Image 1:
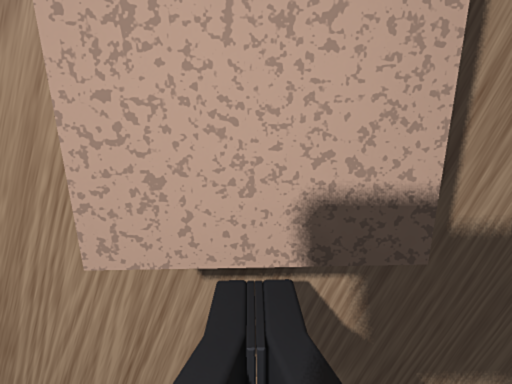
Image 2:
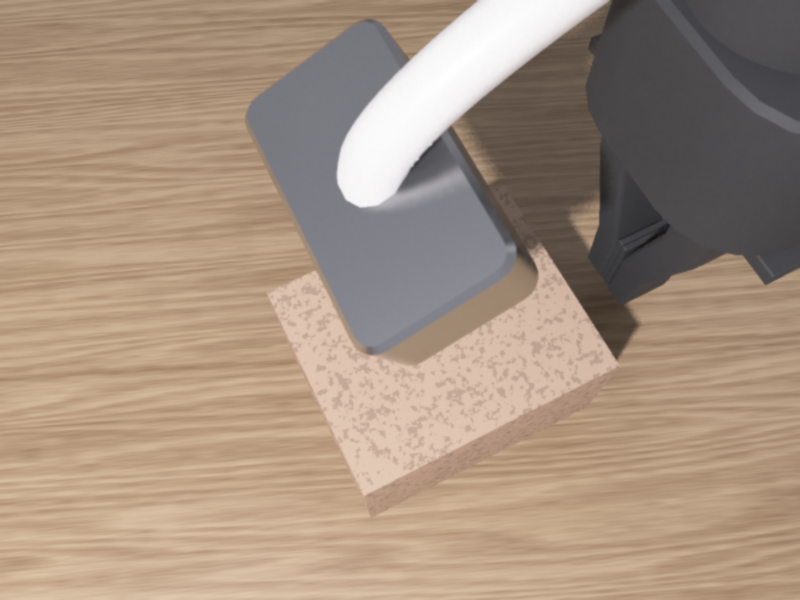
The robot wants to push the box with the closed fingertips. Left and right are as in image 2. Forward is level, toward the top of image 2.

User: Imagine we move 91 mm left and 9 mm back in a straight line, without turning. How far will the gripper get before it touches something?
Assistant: About 30 mm
